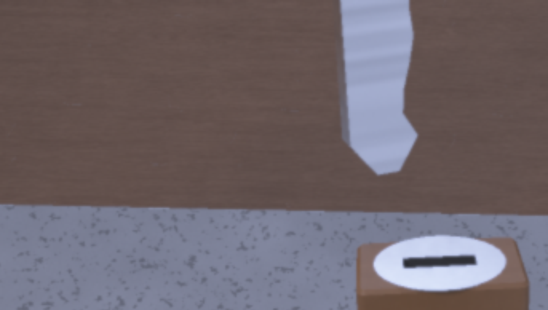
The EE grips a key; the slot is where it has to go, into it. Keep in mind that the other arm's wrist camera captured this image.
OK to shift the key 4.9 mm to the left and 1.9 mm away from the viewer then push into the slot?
No. That move goes the wrong way. Swing the key's rear end 2 degrees away from the viewer, pivoting on its tip. Twist it 20 degrees clockwise, as seen from its rear end. Move the key 4.9 mm to the right and 1.9 mm away from the viewer. Then slide it straight in.
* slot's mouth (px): x=439, y=261
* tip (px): x=384, y=168
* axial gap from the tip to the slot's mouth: 10.3 mm
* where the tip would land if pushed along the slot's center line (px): x=389, y=272
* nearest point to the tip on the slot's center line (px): x=437, y=159
